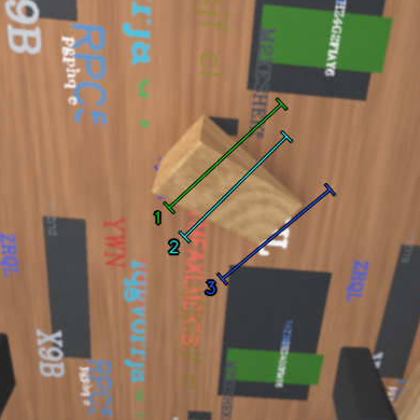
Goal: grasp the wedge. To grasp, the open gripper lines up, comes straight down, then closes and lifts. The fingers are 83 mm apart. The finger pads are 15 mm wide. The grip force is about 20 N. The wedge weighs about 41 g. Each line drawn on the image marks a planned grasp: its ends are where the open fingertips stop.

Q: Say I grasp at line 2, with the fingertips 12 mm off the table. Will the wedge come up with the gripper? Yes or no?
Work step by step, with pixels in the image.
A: Open fingertips: [184, 236] and [286, 136]
Way in: clear.
The fingers overlap it by 17 mm from their tips.
Width at the pads: 35 mm
Once gripped, the pads press on it head-on.
Weight: about 41 g
Center of mass: [218, 179], 11 mm horizontally from the middle of where it's gripped
The pads can hold that.
Answer: Yes
